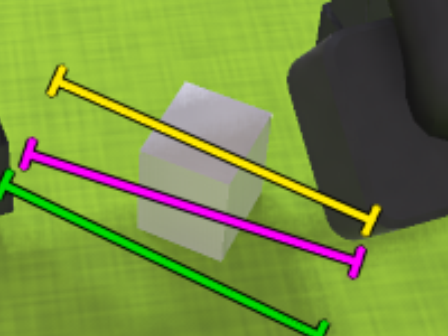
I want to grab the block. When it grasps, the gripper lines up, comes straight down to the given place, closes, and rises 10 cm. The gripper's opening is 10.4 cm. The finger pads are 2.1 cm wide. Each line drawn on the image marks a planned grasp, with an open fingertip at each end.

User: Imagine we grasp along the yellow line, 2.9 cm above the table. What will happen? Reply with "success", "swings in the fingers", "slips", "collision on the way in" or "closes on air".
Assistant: success
